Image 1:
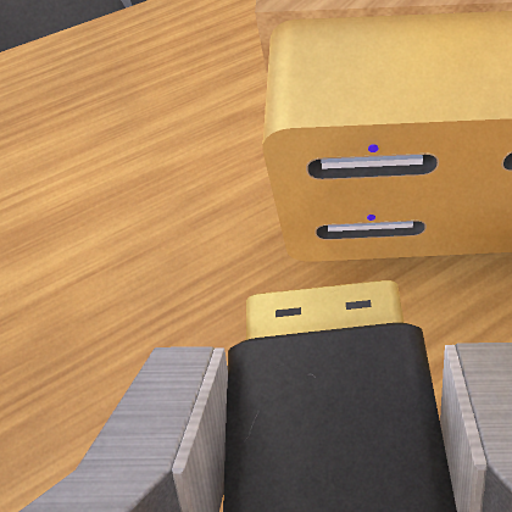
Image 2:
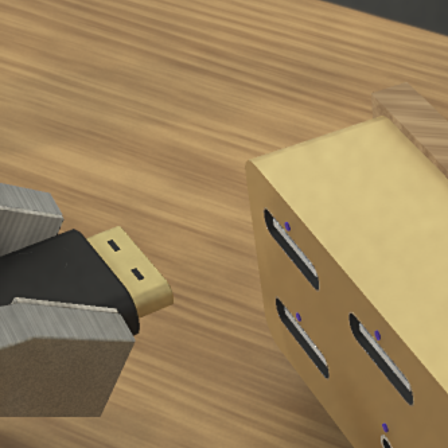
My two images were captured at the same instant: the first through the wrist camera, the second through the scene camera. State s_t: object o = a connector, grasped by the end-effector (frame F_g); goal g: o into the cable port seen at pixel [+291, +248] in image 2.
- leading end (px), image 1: (322, 293)
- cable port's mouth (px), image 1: (372, 166)
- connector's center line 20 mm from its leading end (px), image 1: (332, 415)
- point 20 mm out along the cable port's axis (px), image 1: (380, 252)
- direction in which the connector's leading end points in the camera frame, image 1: [-0.11, -0.81, 0.58]
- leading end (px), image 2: (146, 264)
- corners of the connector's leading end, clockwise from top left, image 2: (117, 221), (171, 285), (176, 308), (121, 244)
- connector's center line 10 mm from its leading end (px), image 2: (100, 282)
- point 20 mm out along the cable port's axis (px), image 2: (202, 281)
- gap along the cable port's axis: 28 mm
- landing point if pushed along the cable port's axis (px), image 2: (269, 220)
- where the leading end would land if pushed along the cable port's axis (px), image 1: (321, 166)

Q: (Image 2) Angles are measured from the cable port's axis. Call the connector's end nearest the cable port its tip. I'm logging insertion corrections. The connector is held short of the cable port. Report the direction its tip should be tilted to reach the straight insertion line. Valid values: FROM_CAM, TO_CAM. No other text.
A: TO_CAM

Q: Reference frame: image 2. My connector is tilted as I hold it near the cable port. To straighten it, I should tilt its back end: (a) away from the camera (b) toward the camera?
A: a

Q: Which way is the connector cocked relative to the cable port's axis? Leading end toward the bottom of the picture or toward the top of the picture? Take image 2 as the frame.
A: up

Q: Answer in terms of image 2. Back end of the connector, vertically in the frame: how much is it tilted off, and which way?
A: 2°, down

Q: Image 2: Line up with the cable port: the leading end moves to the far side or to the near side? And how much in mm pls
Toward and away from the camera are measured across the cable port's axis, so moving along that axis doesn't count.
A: near side, 8 mm

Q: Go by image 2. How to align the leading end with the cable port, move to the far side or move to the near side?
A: near side

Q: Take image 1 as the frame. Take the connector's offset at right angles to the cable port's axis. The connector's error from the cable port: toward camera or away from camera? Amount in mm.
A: Toward camera, 1 mm.

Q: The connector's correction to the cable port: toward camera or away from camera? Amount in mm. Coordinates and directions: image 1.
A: Away from camera, 1 mm.
